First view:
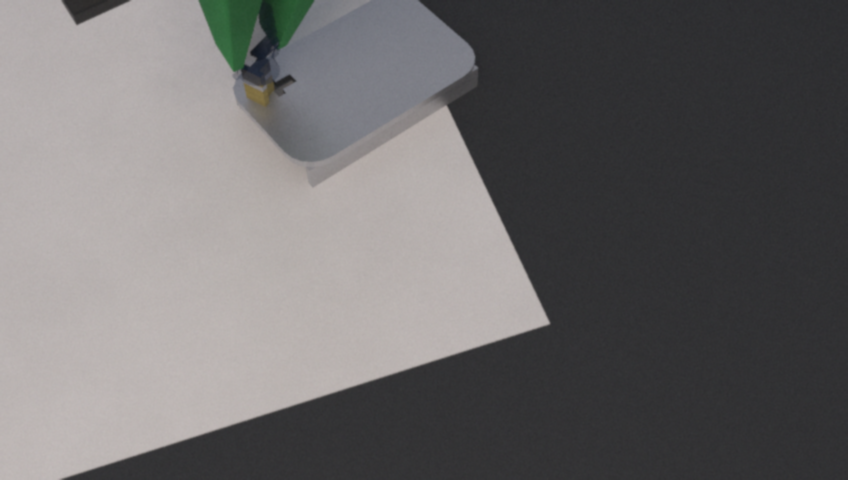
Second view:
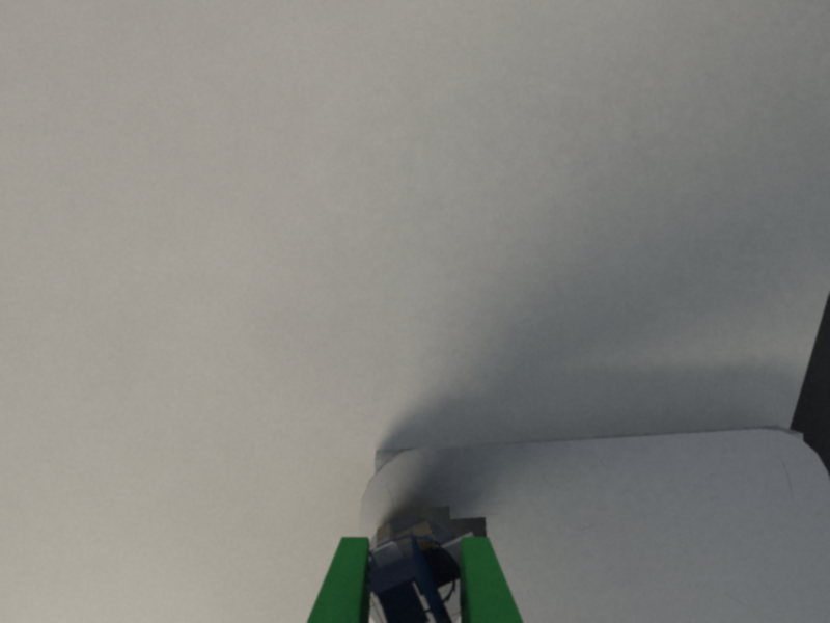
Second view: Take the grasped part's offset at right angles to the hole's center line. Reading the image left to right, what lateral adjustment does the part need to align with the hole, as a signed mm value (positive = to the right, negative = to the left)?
+10 mm
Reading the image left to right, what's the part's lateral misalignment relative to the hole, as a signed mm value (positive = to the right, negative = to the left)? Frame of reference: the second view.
-10 mm
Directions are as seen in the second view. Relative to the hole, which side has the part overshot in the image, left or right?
Left
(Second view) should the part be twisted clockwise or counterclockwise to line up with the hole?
clockwise
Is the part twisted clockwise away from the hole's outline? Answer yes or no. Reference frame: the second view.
No
